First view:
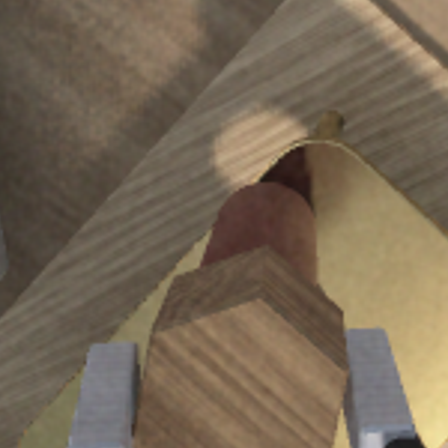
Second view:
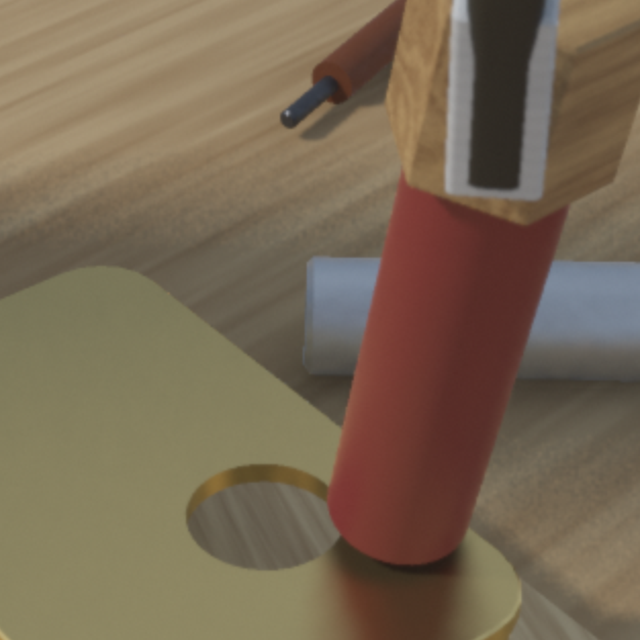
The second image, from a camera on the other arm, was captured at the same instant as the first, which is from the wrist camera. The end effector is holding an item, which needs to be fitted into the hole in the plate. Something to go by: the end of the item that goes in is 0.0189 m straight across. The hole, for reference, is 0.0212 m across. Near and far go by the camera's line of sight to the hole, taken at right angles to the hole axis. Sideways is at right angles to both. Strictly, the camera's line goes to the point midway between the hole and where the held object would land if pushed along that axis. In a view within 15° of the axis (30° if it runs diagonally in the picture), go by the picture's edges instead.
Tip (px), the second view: [398, 507]
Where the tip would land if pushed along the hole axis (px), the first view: [268, 226]
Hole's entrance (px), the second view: [264, 515]
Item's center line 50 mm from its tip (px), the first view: [253, 312]
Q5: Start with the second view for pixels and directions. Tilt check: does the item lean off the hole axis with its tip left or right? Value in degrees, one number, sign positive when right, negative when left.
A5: -7
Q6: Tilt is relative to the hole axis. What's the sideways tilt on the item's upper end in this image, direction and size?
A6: Right, 7°
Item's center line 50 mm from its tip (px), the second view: [473, 230]
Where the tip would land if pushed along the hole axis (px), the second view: [397, 525]
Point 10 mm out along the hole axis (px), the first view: [267, 338]
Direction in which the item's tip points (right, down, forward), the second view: [-0.09, 0.68, 0.72]
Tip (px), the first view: [265, 232]
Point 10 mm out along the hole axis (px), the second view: [265, 458]
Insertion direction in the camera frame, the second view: [0.02, 0.80, 0.61]
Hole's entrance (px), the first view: [276, 314]
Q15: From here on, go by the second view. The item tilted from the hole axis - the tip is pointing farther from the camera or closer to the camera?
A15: Farther
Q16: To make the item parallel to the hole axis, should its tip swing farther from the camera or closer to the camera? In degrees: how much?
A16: Closer, 9°
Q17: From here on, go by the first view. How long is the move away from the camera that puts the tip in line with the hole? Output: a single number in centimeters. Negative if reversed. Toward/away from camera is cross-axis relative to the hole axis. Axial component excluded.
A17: +1.57
